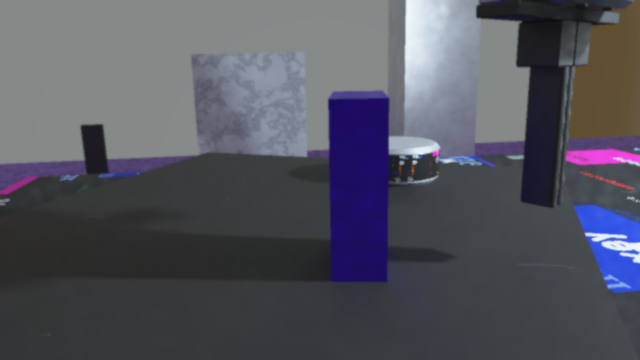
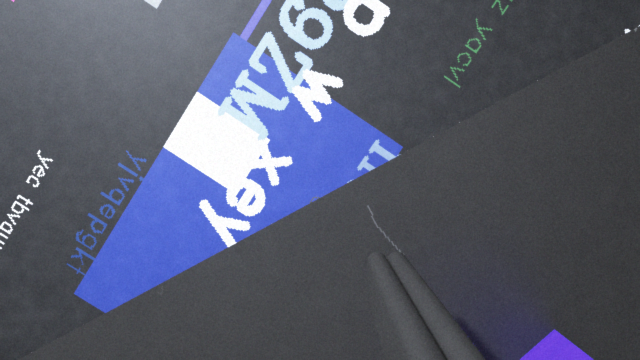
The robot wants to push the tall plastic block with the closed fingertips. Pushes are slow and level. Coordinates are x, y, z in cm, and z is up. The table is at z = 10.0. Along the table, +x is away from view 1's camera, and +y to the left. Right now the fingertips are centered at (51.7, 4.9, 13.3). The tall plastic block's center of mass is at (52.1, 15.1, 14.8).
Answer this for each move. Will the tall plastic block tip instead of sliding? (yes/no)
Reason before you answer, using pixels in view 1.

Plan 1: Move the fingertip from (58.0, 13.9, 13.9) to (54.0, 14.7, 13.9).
Center of mass: (358, 180)
Path: (368, 173) to (362, 187)
The push is 3.9 cm up, and the edge of the base is 3.1 cm past the center of mass.
Tipping takes table friction over about 0.8, and most tables have less.
Answer: no
